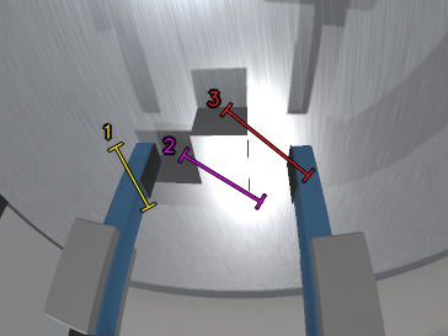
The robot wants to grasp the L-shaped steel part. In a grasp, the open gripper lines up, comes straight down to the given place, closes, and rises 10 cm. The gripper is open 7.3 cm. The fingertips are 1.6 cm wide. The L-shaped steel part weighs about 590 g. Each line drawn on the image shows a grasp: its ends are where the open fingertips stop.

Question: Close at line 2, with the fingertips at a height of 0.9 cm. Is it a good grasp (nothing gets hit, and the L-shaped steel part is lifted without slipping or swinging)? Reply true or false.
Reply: true
